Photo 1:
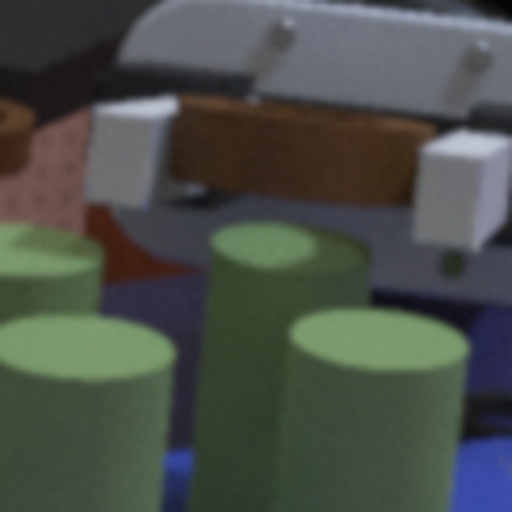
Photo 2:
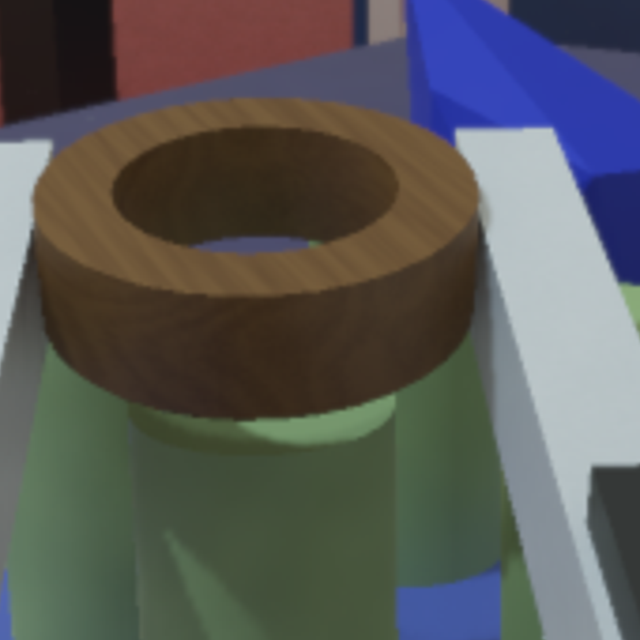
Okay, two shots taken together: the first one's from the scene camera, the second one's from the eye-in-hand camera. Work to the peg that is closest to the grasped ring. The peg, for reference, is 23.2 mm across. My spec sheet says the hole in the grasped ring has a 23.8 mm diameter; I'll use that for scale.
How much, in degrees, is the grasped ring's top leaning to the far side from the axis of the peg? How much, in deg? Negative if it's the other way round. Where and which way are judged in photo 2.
-11.7
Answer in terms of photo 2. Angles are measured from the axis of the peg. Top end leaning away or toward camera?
toward
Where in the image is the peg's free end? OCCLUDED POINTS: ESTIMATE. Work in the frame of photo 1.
(293, 246)
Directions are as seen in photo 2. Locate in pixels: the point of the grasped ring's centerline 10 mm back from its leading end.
(255, 197)
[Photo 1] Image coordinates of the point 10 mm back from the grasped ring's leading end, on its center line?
(305, 121)
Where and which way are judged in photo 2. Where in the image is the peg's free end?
(261, 401)
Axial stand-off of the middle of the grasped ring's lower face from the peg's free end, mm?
8.7 mm
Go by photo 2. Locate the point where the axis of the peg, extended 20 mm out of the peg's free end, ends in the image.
(253, 177)
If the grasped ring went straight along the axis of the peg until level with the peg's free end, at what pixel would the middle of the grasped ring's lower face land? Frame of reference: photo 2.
(261, 395)
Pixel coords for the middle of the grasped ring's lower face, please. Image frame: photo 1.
(297, 191)
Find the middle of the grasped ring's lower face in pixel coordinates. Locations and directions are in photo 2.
(258, 301)
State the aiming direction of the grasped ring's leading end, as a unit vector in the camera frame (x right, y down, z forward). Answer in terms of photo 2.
[0.02, 0.89, 0.46]
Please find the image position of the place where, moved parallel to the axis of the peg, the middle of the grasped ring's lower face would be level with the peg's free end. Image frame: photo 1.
(291, 249)
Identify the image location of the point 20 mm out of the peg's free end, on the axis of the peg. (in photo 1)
(306, 111)
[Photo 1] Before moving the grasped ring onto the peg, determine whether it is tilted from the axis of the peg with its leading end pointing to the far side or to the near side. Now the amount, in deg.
11.6 deg to the near side
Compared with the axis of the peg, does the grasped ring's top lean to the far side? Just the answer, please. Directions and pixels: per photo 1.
Yes
